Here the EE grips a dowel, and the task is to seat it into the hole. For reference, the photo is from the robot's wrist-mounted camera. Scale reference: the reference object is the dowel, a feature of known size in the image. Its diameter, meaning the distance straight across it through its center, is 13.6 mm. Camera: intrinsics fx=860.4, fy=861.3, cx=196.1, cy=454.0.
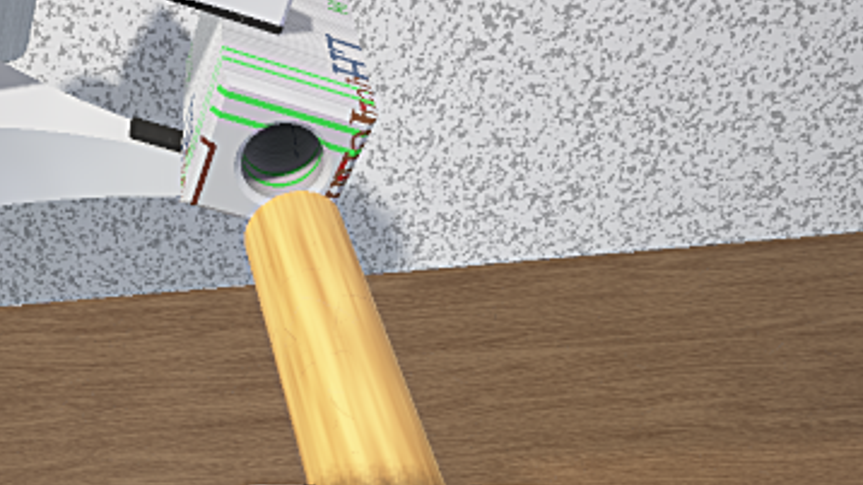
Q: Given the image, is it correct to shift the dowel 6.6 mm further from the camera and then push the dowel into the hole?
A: Not yet. Swing the dowel's tail end 8° to the left and 4° nearer to the camera, pivoting on its tip. Then make that move, and slide it straight in.
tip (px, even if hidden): [291, 229]
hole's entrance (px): [282, 166]
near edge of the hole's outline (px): [278, 127]
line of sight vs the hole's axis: 31°
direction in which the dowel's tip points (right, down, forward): [-0.13, -0.78, 0.61]
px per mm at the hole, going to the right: 6.1
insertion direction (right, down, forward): [0.01, -0.76, 0.65]
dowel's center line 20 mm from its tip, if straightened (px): [301, 324]
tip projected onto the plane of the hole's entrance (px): [281, 128]
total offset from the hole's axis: 6.7 mm
